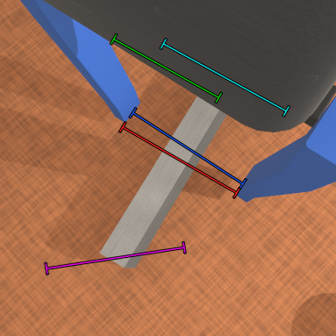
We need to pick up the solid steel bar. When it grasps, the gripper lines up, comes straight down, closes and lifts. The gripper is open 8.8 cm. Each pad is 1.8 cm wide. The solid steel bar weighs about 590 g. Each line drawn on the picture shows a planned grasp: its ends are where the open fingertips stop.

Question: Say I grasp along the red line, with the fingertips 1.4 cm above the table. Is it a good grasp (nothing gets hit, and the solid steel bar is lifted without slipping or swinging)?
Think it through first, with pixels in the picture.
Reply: Open fingertips: (122, 127) and (236, 192)
Way in: clear.
The fingers overlap it by 1.8 cm from their tips.
Width at the pads: 1.6 cm
Once gripped, the pads press on it head-on.
Weight: about 590 g
Center of mass: (179, 162), 0.2 cm horizontally from the middle of where it's gripped
The pads can hold that.
Answer: Yes
